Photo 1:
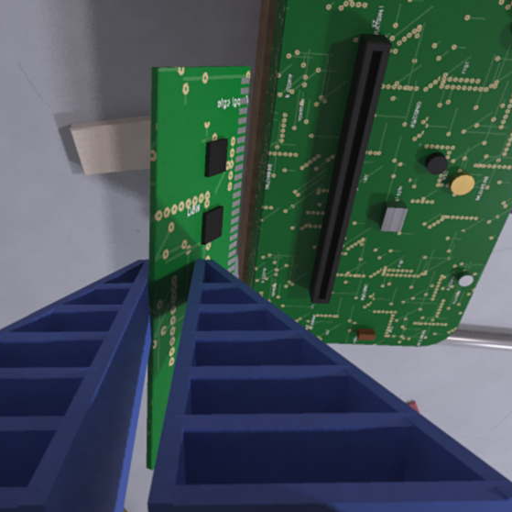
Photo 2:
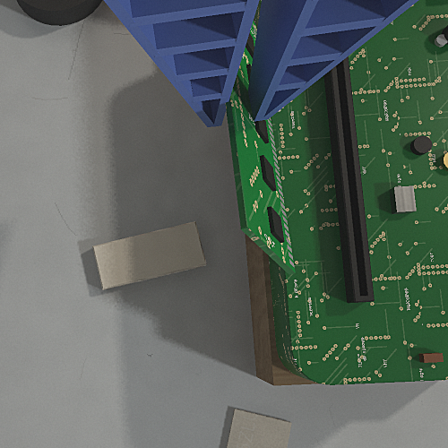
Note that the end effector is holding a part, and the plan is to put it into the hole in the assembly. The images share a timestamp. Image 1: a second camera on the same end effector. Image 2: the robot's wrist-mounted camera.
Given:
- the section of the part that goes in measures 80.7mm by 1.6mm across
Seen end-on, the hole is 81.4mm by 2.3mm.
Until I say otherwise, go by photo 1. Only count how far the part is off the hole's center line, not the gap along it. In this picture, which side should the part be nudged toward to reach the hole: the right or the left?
It should be nudged toward the right.
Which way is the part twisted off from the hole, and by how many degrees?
Counterclockwise, 4°
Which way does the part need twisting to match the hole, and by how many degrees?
Clockwise, 4°
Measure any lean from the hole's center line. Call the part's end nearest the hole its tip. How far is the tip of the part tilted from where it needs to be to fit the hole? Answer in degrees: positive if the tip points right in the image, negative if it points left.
+24°
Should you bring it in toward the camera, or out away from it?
Out away from it
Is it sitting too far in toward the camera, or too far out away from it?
Too far in toward the camera
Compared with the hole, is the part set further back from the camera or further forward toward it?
Further forward
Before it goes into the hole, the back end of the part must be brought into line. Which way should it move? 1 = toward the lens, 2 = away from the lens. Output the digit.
2
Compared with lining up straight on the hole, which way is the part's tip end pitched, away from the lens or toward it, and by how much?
Away from the lens, 24°
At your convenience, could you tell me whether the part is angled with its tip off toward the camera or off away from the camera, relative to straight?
Away
